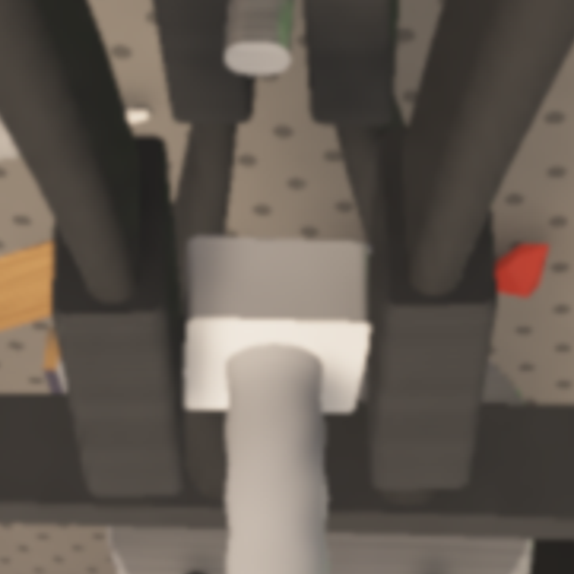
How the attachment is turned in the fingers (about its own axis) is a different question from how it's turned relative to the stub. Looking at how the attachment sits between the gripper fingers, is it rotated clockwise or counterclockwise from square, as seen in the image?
Clockwise
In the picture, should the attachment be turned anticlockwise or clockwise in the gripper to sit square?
anticlockwise
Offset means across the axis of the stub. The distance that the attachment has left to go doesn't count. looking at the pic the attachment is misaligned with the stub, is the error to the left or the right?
to the right
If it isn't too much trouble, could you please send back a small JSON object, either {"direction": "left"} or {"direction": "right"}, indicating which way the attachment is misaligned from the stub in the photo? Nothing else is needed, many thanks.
{"direction": "right"}
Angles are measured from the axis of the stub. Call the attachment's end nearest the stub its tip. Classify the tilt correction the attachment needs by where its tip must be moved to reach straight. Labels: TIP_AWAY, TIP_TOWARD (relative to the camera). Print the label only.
TIP_TOWARD
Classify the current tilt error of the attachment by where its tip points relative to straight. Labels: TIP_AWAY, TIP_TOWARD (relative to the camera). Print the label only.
TIP_AWAY
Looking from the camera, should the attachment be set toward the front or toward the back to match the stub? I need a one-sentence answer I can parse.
It should be set toward the front.
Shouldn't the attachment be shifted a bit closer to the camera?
Yes
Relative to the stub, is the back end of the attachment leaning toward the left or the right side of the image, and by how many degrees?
Toward the right side, 4 degrees
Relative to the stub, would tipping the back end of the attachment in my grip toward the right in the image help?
No
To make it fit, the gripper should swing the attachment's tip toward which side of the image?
Right
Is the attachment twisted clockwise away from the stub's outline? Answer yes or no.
Yes
